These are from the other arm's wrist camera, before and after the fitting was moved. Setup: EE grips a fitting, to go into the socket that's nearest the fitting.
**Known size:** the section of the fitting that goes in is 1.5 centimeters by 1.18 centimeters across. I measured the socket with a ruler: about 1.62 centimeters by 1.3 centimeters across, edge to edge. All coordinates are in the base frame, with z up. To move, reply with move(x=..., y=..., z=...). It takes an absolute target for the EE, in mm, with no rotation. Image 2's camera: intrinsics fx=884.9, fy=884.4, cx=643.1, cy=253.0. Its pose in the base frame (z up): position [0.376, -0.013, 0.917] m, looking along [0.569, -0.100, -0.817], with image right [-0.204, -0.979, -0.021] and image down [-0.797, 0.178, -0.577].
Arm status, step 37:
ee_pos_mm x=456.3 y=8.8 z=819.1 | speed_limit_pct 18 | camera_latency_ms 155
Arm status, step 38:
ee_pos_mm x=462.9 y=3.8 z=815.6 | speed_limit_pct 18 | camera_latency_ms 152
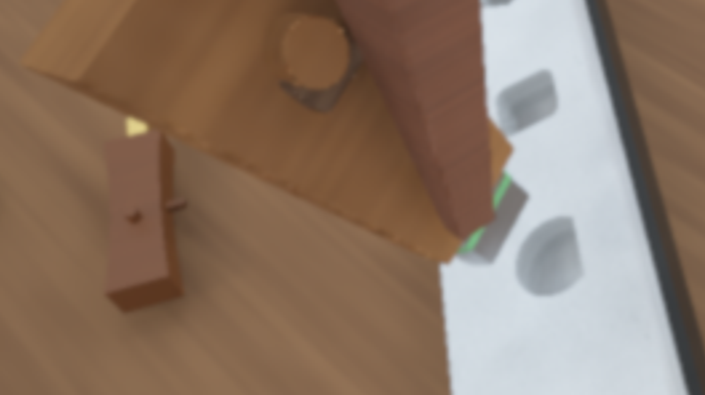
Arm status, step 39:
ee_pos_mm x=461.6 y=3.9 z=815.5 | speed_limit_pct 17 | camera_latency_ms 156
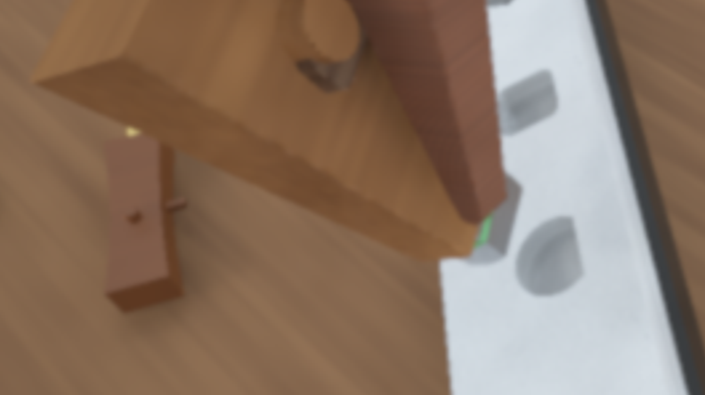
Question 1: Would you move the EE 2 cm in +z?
move(x=461.6, y=3.9, z=835.5)
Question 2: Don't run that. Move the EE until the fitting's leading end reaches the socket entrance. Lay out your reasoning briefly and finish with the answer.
Now at x=461.6 y=3.9 z=815.5
Move by x=5.8 y=-8.4 z=-18.9
x: 461.6 + 5.8 = 467.4
y: 3.9 - 8.4 = -4.5
z: 815.5 - 18.9 = 796.6
Final answer: move(x=467.4, y=-4.5, z=796.6)
